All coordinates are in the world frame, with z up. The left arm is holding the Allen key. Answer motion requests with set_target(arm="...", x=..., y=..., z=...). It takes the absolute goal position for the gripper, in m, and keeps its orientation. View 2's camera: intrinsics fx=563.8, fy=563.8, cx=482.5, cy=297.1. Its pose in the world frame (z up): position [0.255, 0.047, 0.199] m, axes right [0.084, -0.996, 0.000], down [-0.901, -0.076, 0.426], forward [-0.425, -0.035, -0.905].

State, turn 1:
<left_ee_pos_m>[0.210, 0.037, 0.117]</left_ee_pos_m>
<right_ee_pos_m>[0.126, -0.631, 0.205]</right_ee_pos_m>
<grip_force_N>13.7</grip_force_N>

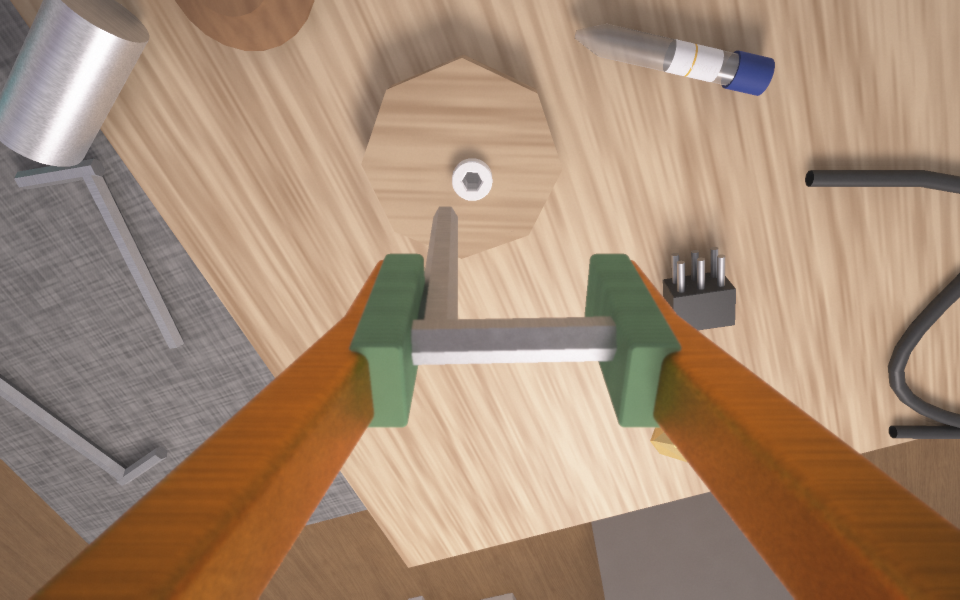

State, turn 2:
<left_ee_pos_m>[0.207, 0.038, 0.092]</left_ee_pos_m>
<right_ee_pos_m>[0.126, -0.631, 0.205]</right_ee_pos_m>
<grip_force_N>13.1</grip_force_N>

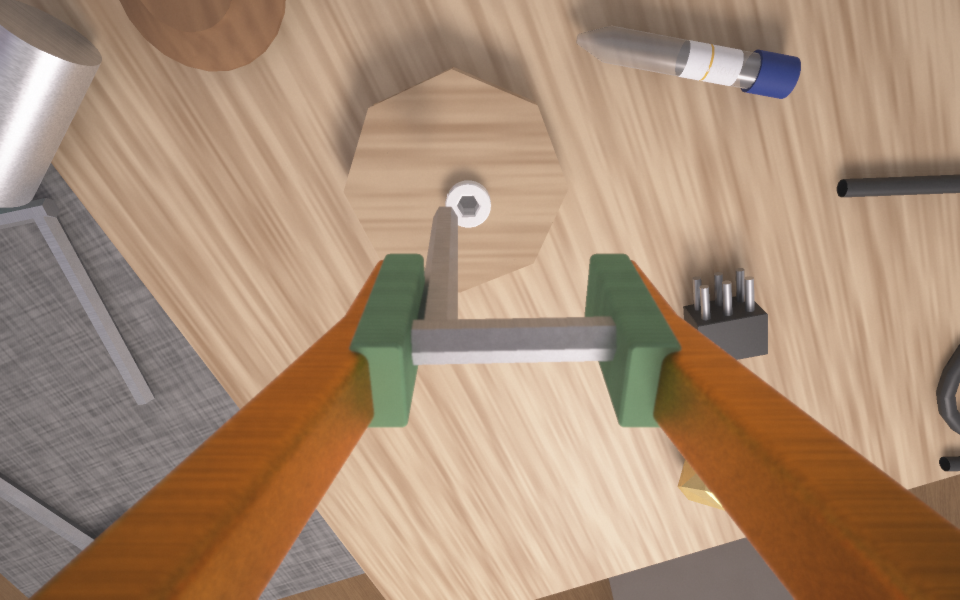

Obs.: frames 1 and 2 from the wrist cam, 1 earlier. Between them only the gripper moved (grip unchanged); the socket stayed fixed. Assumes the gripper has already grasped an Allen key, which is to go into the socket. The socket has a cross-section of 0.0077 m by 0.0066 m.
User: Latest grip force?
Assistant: 13.1 N
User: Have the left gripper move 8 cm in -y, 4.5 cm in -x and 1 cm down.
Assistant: set_target(arm="left", x=0.162, y=-0.042, z=0.082)
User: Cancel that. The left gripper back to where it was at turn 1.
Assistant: set_target(arm="left", x=0.210, y=0.037, z=0.117)
